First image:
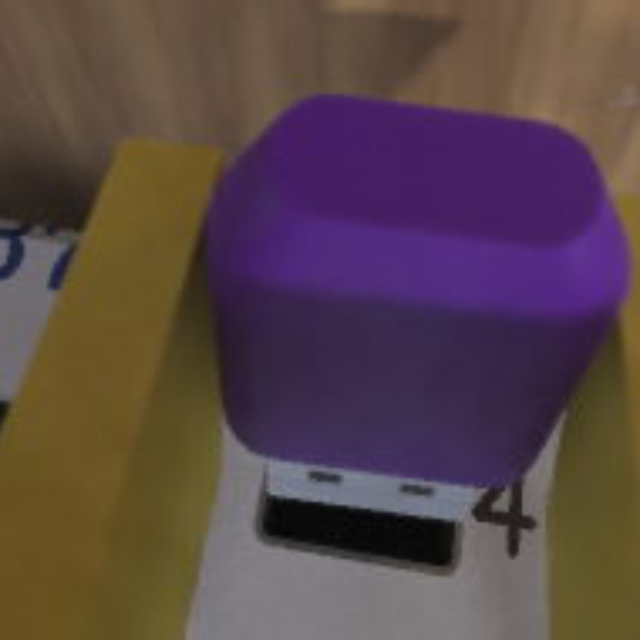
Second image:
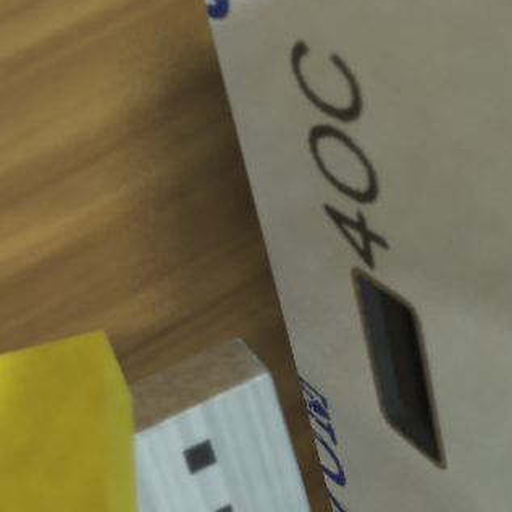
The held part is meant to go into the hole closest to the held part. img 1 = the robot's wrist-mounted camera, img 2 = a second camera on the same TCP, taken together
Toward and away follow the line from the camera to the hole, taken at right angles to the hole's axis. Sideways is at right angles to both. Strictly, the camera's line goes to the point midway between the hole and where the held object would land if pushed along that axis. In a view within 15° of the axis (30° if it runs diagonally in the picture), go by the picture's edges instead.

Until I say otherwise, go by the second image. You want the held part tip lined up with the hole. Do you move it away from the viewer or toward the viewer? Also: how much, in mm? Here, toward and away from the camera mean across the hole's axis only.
0.5 mm toward
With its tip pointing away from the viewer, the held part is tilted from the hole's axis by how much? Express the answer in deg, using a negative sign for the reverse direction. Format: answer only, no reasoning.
-3
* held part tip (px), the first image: [369, 469]
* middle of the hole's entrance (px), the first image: [361, 507]
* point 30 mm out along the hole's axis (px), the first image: [391, 396]
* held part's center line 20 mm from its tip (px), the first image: [394, 353]
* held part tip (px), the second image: [275, 426]
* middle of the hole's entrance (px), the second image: [399, 368]
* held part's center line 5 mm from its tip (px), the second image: [204, 460]
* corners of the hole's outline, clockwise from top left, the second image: [355, 270], [413, 309], [442, 466], [386, 419]
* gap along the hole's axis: 8.8 mm
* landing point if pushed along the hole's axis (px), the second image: [391, 363]
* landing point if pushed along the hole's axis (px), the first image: [362, 495]
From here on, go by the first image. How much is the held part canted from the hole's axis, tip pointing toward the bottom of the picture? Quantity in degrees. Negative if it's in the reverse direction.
4
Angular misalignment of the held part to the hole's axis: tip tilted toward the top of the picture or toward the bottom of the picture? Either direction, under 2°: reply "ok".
down
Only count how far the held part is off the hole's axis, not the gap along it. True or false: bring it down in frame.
True
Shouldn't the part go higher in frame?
No
